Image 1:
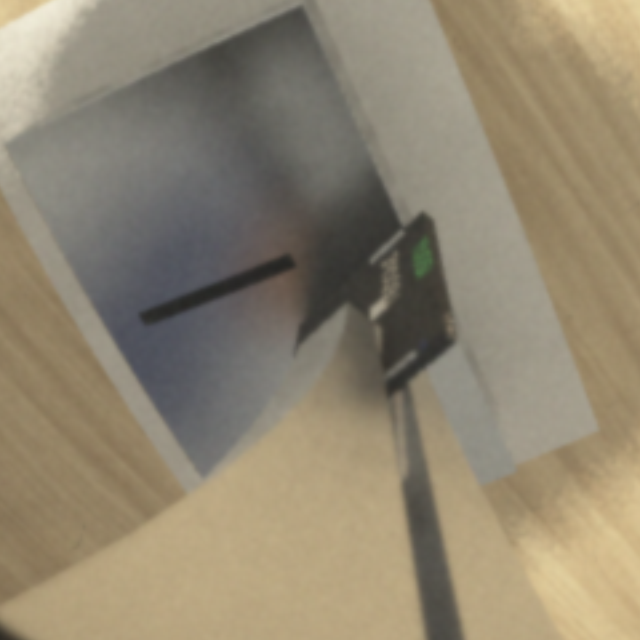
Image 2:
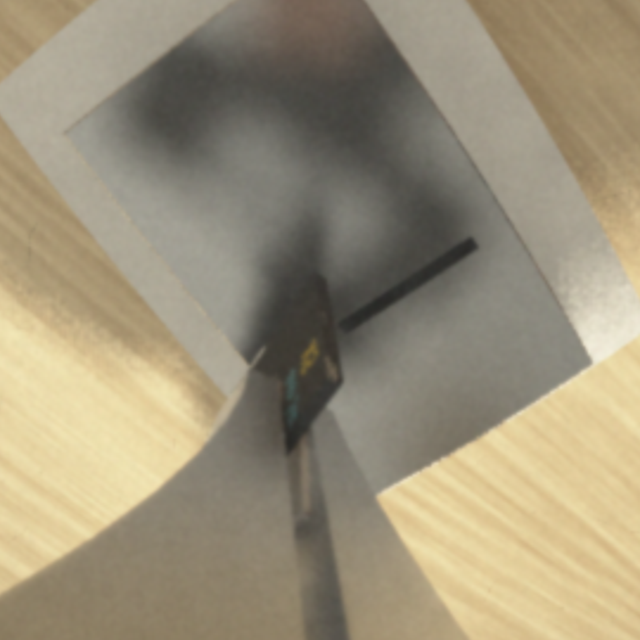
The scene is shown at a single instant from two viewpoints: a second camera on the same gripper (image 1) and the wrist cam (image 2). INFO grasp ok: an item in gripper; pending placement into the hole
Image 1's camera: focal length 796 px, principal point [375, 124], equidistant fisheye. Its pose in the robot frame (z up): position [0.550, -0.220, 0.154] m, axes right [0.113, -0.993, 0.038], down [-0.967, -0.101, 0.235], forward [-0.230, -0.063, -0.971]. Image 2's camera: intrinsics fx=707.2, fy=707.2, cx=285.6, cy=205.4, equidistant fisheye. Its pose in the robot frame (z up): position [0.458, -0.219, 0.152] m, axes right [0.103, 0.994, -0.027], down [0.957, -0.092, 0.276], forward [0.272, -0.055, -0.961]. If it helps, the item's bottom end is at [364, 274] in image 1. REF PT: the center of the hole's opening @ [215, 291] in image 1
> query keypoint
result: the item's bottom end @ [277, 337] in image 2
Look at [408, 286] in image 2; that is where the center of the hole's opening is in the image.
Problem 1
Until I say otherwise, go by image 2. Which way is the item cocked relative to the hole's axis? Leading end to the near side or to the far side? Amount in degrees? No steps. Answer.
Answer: 1 degree to the far side

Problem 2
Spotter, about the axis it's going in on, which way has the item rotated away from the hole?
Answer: Counterclockwise

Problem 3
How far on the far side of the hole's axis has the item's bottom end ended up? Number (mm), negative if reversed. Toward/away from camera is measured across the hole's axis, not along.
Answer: 5.2
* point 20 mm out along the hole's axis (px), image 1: [190, 364]
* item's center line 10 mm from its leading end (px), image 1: [363, 308]
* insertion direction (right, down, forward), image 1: [-0.04, -0.24, 0.97]
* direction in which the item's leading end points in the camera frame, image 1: [0.00, -0.25, 0.97]
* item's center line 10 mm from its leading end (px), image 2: [277, 368]
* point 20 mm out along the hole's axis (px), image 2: [429, 347]
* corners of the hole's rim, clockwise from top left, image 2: [336, 323], [471, 235], [479, 247], [345, 334]
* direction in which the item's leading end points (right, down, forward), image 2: [0.00, -0.25, 0.97]
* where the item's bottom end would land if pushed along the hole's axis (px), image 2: [278, 332]
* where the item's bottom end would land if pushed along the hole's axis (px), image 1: [364, 268]
